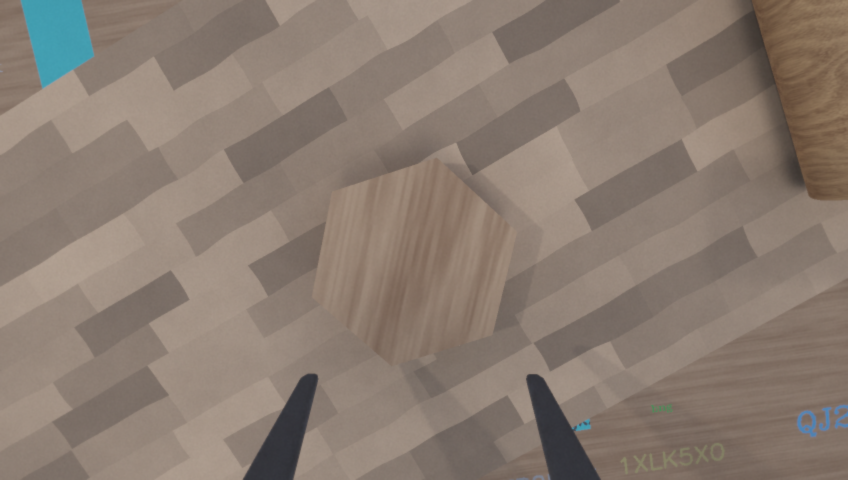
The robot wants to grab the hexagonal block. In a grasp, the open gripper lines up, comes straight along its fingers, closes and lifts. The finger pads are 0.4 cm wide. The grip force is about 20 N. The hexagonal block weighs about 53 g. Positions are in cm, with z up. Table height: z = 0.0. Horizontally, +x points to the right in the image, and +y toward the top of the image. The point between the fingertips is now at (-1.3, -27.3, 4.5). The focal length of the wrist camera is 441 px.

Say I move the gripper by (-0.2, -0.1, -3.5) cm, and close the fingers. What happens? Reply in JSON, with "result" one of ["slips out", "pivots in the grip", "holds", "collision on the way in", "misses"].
{"result": "slips out"}

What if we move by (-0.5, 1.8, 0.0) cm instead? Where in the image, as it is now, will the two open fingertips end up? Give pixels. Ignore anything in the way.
(300, 319) and (511, 320)

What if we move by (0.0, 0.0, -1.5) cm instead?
(328, 358) and (516, 359)
